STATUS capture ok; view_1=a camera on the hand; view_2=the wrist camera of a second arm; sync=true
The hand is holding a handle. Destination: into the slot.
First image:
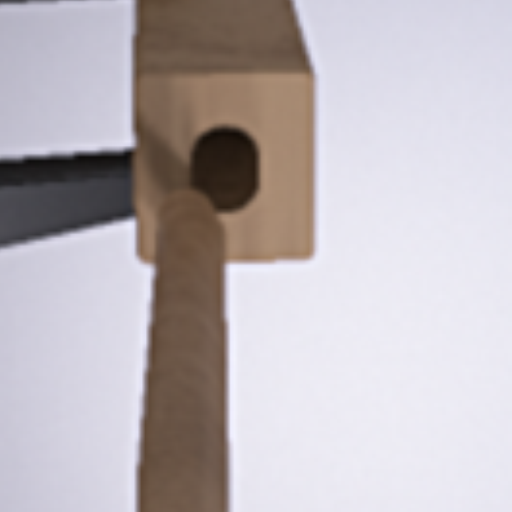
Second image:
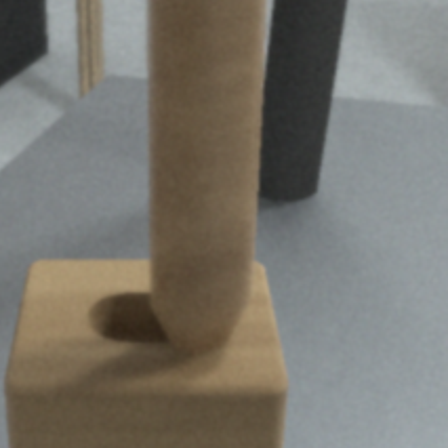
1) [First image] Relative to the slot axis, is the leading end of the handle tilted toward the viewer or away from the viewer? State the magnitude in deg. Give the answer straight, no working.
away, 1°
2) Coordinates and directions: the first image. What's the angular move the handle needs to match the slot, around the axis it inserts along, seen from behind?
29 degrees clockwise
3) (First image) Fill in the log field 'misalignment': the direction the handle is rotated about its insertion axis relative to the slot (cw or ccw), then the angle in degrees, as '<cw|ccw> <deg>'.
ccw 29
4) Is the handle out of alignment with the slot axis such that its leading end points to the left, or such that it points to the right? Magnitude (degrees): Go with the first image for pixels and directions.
right, 2°
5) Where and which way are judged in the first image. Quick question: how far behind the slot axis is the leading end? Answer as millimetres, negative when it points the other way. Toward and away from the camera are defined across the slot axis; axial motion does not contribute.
4.1
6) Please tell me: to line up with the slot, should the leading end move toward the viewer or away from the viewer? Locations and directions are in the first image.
toward
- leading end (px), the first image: (192, 210)
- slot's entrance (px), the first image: (225, 169)
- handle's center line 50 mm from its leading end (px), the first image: (184, 454)
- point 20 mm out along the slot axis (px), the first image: (234, 247)
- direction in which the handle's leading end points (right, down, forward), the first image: [0.05, -0.26, 0.96]
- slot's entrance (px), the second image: (146, 316)
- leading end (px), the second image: (200, 337)
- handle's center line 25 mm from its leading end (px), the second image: (206, 41)
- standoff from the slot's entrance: 0.4 mm
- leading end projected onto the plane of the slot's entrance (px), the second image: (200, 341)
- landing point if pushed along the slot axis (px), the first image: (192, 209)
